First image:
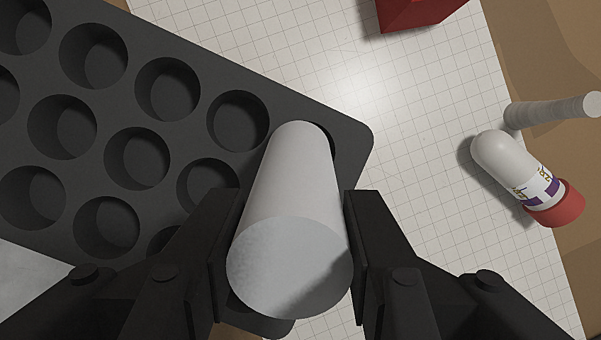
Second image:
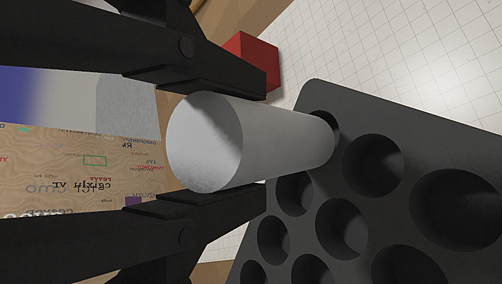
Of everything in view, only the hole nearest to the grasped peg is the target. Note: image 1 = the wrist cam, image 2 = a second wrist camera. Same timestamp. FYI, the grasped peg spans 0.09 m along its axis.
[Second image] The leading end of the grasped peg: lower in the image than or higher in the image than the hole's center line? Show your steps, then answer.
Tip at (308, 141), hole at (316, 136)
Gap along the axis ≈ 6.5 mm
Pushed straight in, it lands at (315, 143)
Its miss has a component of 6.8 px down in the image
Scale that way ≈ 1.7 px/mm
Offset = 6.8 / 1.7 = 4.0 mm
=> Lower

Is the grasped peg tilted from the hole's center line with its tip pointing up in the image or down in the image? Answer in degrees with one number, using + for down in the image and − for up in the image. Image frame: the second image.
-3

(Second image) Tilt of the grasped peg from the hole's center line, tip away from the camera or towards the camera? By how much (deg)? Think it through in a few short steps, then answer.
If it were straight, the grasped peg would be seen about 40° from end-on
It's seen about 21° from end-on
Its rear end leans 40 - 21 = 19° towards the camera, so its tip points away from the camera
=> 19° away
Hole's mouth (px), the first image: (305, 151)
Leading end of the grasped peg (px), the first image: (298, 151)
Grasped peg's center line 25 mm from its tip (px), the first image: (297, 170)
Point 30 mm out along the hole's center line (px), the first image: (313, 151)
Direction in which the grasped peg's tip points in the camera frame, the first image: [0.02, -0.37, 0.93]
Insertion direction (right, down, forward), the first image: [-0.10, -0.05, 0.99]
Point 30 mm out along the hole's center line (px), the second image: (279, 129)
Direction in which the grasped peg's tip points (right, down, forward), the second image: [0.53, 0.00, 0.85]
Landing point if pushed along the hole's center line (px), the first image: (297, 151)
